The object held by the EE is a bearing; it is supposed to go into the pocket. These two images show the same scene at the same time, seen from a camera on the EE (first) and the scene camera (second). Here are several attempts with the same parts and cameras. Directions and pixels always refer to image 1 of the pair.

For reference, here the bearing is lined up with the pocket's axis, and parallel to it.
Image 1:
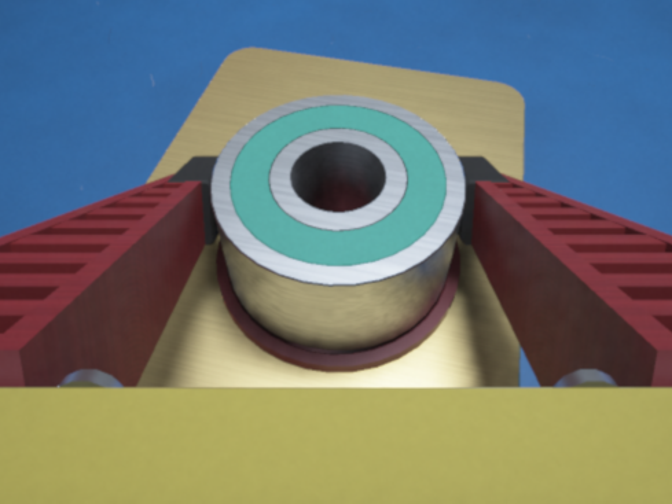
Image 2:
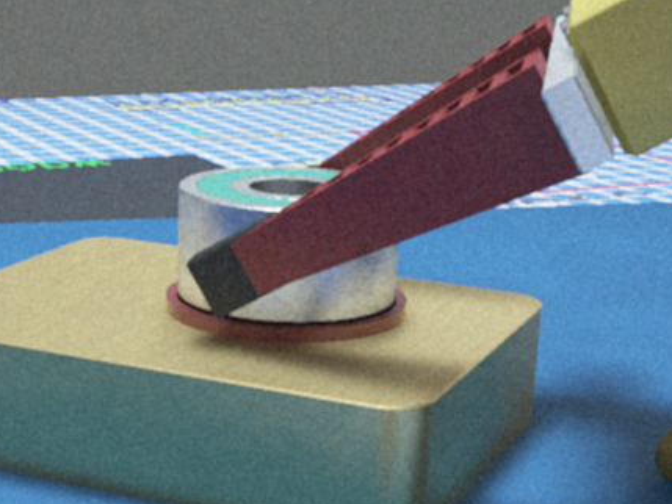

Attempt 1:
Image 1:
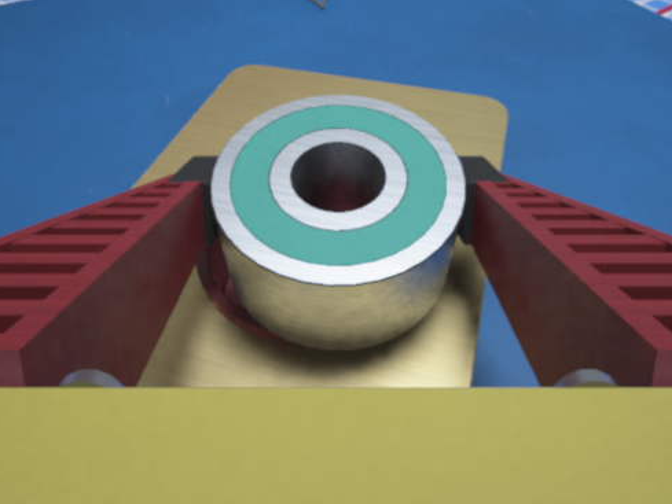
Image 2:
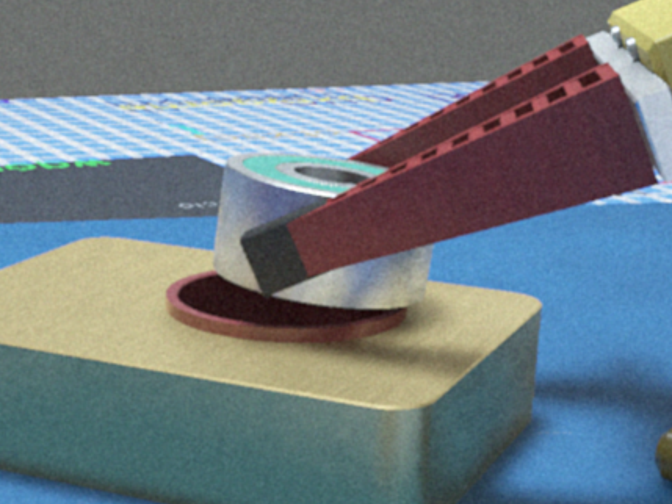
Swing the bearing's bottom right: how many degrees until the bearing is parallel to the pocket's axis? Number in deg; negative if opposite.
1
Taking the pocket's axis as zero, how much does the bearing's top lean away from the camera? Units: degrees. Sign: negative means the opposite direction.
-6
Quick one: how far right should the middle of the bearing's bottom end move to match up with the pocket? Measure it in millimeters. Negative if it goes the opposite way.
-6

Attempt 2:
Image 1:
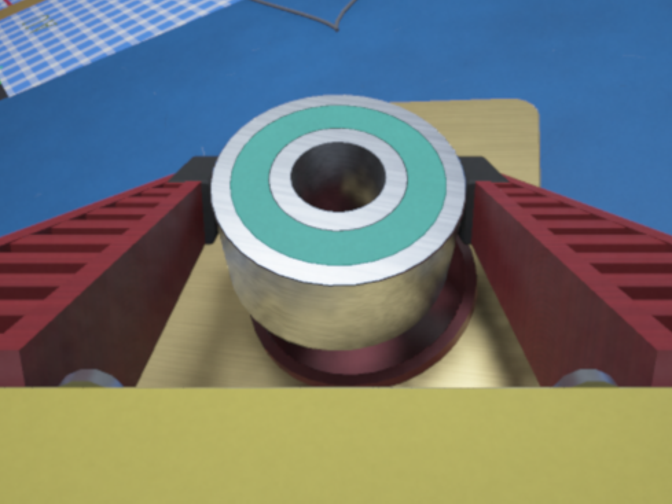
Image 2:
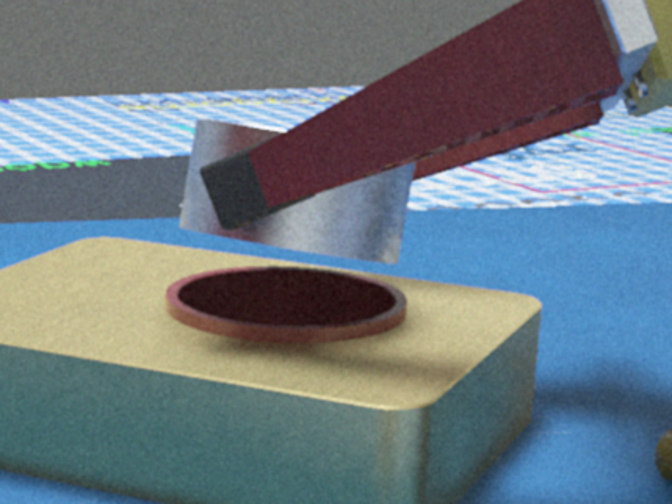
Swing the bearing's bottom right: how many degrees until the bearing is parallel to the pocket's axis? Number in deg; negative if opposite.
11
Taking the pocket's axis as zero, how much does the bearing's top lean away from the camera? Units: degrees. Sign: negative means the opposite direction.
-8
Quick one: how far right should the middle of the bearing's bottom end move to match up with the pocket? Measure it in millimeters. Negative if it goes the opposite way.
2

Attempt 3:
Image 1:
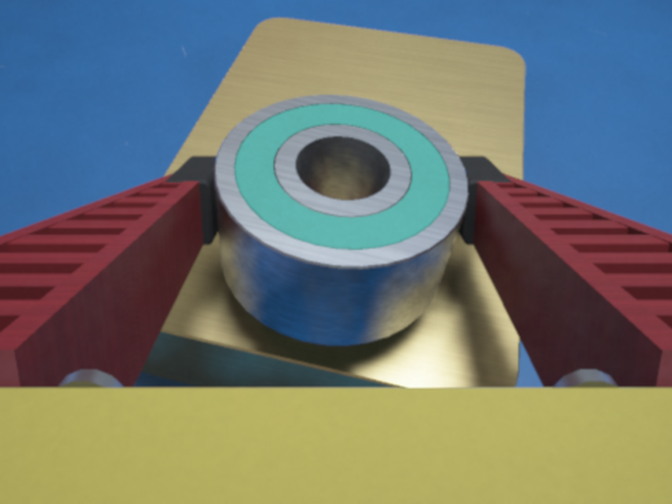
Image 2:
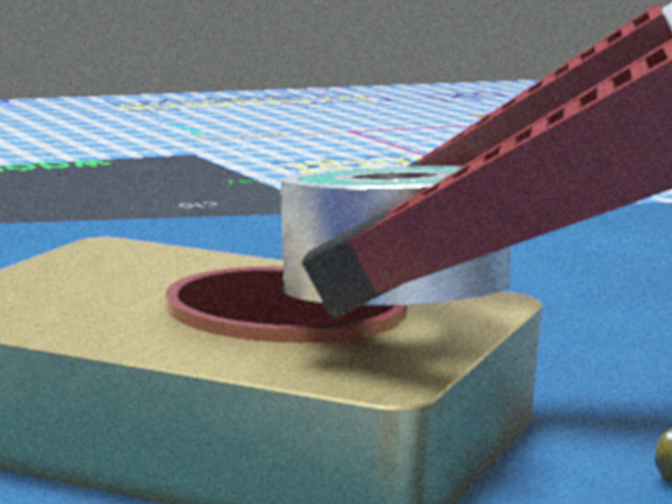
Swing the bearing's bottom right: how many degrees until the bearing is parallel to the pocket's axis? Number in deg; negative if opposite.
5
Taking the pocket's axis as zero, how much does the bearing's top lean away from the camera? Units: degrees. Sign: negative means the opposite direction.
5
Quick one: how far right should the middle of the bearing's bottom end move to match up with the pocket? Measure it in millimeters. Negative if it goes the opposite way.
7
